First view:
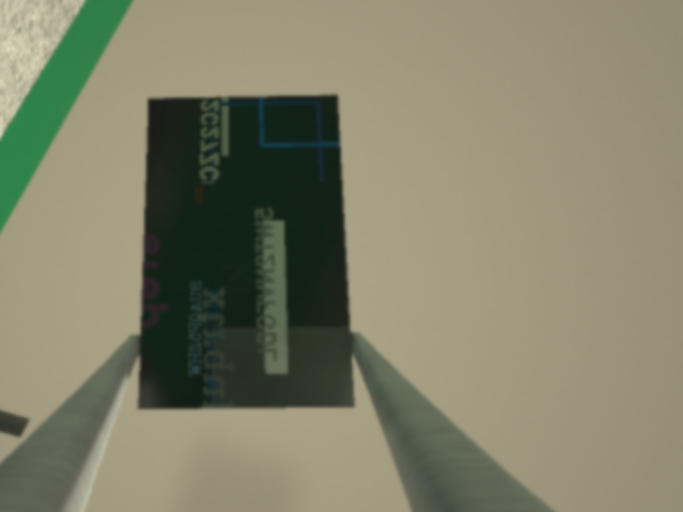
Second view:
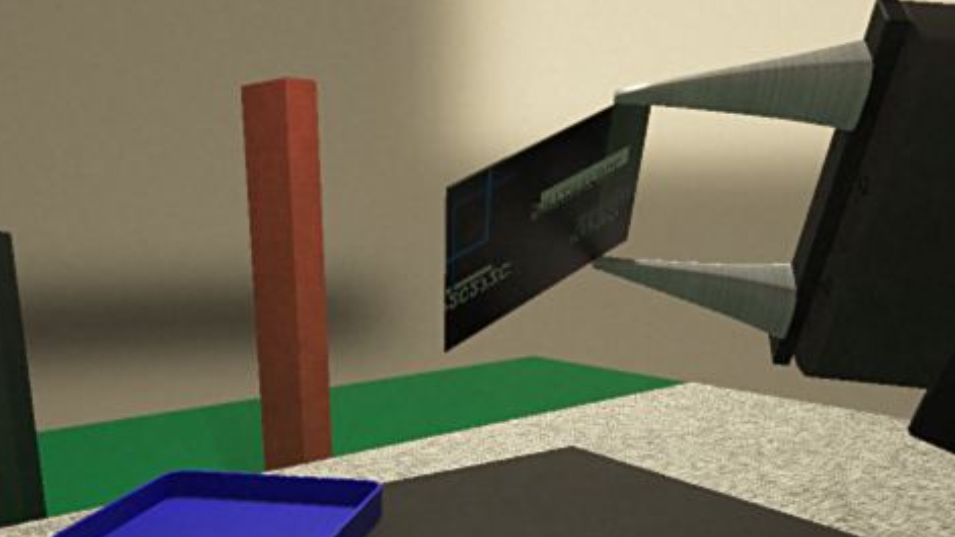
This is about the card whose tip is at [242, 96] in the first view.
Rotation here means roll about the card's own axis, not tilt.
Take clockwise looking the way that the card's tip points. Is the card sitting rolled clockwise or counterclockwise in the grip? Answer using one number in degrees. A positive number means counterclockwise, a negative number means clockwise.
1

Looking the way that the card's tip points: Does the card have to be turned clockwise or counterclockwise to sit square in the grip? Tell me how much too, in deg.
Clockwise, 1 degree
